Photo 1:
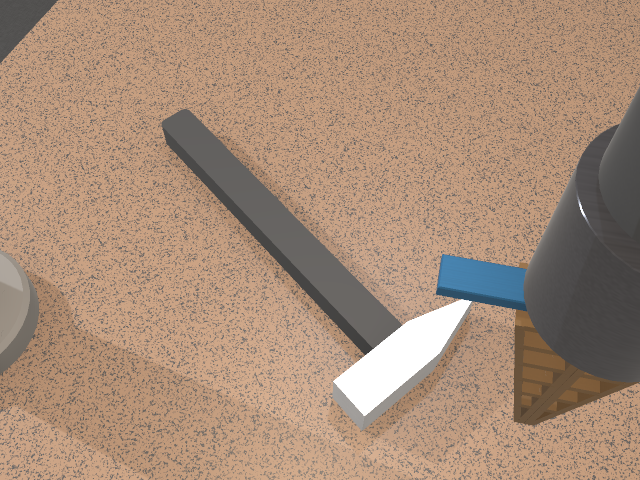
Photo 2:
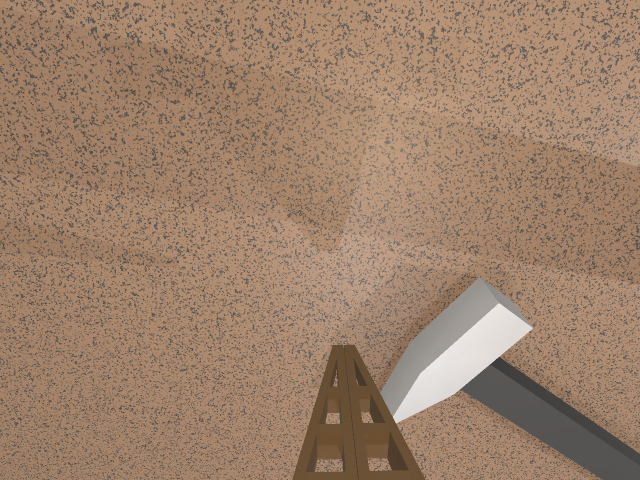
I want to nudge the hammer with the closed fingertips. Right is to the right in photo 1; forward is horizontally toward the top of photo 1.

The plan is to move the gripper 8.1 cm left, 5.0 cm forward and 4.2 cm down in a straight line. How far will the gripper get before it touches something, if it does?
About 5.9 cm
